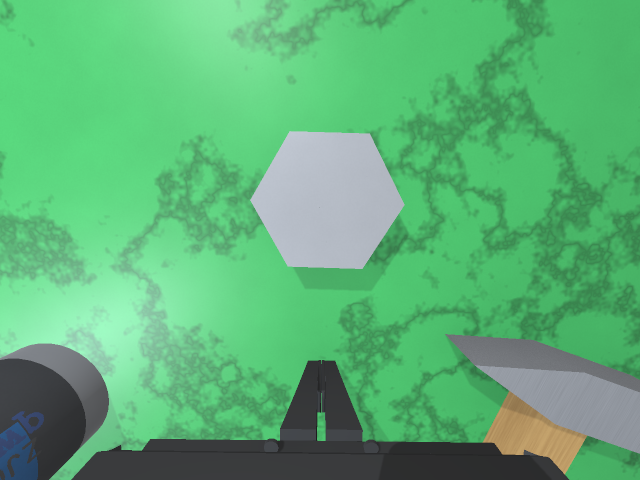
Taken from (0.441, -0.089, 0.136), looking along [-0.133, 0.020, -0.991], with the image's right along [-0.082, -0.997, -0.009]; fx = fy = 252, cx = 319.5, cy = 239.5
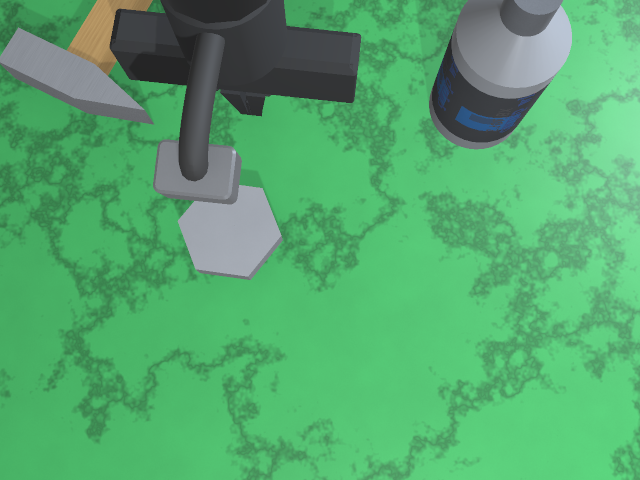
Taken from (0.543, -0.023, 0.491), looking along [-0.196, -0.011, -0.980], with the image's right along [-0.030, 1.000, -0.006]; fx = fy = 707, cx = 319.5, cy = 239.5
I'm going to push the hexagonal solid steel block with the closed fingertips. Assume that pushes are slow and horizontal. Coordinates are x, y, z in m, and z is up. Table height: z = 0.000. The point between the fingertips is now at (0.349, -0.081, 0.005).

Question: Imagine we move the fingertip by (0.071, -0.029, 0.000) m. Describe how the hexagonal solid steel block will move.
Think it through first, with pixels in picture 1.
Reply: The push goes from (321, 369) to (365, 240).
In picture 1, it goes mostly up.
The center of mass is at (326, 202).
The push's line passes right of the center of mass.
Pushing up, right of the center of mass, turns it counterclockwise.
Answer: It slides, and turns counterclockwise by about 15° (seen from above).
